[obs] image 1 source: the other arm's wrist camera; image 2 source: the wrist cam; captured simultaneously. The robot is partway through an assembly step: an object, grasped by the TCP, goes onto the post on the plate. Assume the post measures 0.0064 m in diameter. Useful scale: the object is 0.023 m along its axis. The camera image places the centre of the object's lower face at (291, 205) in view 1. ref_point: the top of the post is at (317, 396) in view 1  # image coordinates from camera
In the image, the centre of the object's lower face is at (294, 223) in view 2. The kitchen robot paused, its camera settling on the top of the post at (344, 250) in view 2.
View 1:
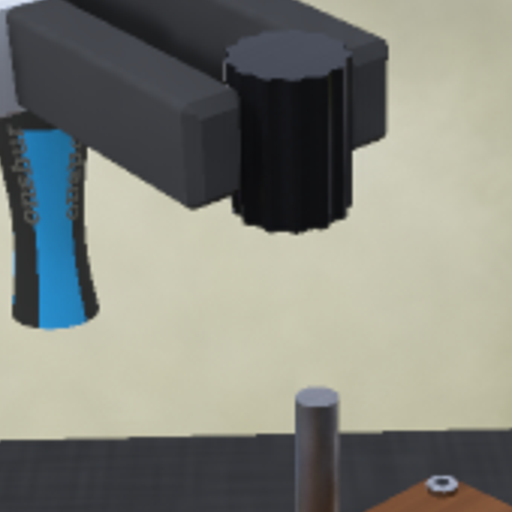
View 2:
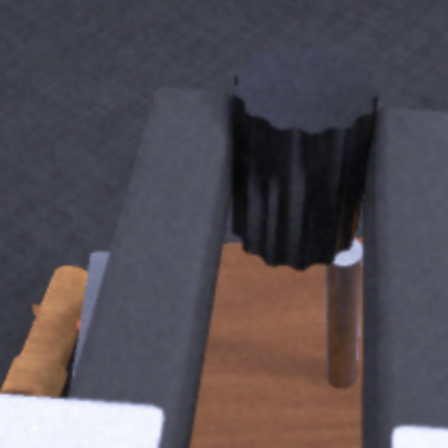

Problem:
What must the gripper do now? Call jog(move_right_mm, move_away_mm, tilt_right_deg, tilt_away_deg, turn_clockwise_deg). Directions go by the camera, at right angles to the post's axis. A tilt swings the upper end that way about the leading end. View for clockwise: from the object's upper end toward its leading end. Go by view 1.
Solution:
jog(3.6, -15.2, 1, 7, 0)

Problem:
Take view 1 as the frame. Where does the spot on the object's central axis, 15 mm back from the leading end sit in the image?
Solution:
(289, 109)

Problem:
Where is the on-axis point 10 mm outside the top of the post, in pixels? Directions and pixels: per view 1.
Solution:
(317, 334)

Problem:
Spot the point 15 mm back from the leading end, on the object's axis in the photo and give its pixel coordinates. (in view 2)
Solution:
(301, 139)

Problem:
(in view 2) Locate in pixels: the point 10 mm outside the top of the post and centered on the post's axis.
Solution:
(344, 211)

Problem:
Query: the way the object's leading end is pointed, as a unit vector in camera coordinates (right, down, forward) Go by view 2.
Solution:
[-0.08, 0.70, 0.71]

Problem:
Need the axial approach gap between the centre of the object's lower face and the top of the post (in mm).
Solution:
23.5

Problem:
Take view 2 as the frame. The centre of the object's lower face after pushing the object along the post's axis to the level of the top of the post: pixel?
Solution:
(299, 318)

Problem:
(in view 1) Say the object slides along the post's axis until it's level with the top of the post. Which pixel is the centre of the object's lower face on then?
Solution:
(292, 350)
